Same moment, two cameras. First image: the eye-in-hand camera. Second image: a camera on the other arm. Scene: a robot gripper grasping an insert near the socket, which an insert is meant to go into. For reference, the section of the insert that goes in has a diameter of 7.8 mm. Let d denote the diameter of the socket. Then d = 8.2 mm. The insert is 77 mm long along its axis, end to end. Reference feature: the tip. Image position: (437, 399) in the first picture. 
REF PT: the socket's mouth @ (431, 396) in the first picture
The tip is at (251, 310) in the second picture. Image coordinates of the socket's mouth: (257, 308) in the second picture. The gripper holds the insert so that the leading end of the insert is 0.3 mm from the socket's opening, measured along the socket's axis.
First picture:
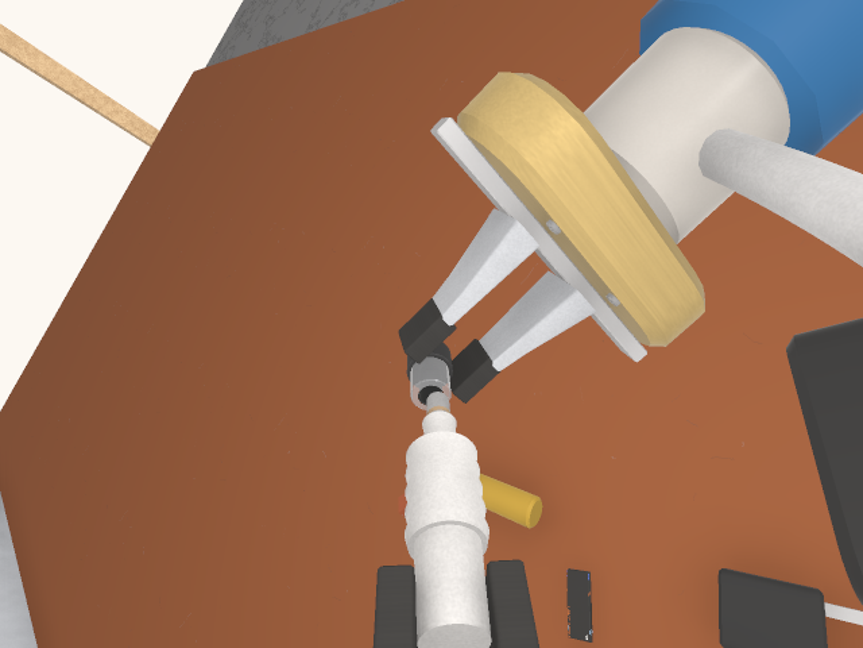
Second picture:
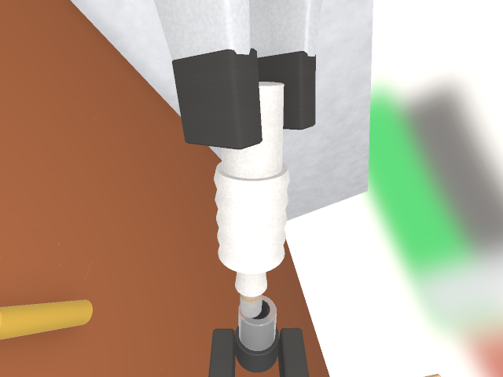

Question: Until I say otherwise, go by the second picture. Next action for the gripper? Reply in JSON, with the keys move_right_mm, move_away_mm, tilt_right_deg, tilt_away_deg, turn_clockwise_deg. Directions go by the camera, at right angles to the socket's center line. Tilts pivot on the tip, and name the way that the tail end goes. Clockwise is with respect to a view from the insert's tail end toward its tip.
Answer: {"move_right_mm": 2.4, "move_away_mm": 0.9, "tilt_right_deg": 0, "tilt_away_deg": 0, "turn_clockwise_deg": 0}
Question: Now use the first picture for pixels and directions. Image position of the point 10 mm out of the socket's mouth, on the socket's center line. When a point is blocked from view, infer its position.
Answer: (432, 415)
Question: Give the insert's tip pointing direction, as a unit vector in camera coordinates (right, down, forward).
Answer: [-0.03, -0.51, 0.86]
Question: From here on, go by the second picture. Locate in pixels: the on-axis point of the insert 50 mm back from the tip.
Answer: (251, 185)
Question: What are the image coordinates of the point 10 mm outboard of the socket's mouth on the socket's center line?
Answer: (258, 288)
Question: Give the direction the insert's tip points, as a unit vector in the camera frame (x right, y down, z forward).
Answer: [-0.01, 0.91, 0.42]
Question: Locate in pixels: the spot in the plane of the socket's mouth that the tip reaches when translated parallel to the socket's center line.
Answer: (251, 310)
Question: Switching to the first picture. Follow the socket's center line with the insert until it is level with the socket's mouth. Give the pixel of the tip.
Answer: (437, 398)
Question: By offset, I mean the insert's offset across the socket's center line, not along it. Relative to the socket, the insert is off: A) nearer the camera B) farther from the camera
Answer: B
